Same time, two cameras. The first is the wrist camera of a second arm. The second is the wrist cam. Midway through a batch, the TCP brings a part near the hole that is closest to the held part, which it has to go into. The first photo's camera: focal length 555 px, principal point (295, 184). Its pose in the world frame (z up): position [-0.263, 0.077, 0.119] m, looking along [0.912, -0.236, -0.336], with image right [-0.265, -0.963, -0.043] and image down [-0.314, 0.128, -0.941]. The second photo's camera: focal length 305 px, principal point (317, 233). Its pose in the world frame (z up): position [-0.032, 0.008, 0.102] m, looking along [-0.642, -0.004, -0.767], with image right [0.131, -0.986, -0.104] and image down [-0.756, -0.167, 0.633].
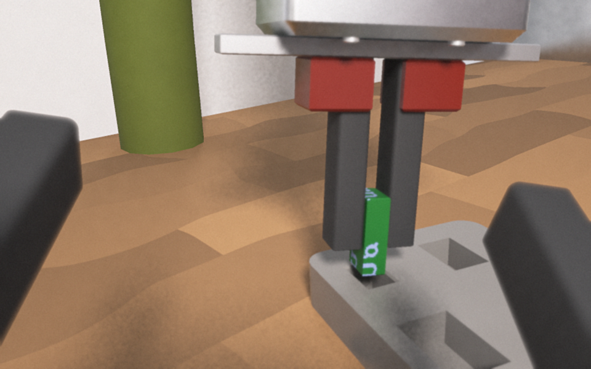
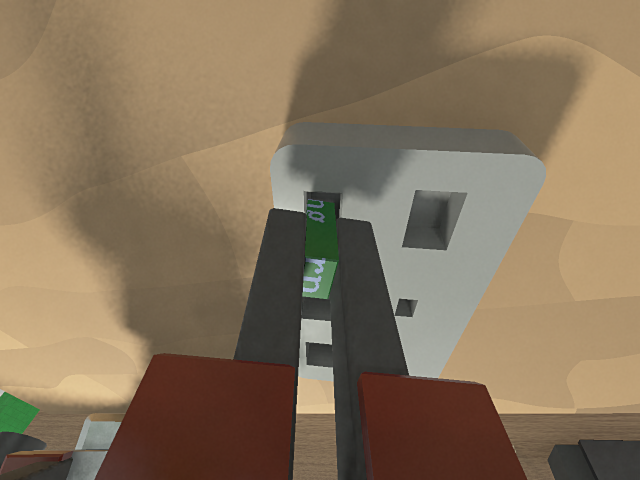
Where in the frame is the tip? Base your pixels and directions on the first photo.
(366, 268)
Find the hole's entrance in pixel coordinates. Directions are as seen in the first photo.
(370, 273)
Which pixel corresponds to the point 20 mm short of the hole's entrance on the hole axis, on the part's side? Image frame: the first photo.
(370, 224)
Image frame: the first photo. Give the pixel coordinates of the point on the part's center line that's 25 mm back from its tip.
(370, 202)
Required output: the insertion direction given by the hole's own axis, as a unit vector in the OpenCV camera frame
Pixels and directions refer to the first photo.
[0.04, 0.94, 0.34]
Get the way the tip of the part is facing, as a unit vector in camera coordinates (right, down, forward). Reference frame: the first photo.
[-0.03, 0.97, 0.25]
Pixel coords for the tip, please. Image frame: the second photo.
(317, 218)
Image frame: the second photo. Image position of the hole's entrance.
(322, 215)
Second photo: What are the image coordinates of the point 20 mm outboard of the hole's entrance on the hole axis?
(316, 255)
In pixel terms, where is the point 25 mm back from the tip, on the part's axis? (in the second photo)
(317, 270)
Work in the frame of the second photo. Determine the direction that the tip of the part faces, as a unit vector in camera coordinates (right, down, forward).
[0.00, -0.59, 0.81]
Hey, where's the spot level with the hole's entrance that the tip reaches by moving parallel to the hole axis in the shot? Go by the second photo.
(318, 214)
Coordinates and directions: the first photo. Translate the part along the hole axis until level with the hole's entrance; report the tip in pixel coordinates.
(366, 274)
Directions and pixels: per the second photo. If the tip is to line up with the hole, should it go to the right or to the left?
Right
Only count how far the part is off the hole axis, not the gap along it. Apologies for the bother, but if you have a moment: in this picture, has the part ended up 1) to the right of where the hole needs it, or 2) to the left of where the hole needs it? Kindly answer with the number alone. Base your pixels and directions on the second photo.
2
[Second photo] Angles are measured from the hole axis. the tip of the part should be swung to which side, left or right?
right
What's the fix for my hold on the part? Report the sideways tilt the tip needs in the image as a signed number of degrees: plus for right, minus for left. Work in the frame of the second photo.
5°
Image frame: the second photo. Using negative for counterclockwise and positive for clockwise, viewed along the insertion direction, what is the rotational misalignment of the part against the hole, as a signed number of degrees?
+9°
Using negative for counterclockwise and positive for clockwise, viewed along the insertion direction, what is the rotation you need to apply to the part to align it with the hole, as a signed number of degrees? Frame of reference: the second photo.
-9°
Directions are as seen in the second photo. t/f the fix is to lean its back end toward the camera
false
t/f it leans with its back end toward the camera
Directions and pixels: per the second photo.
true
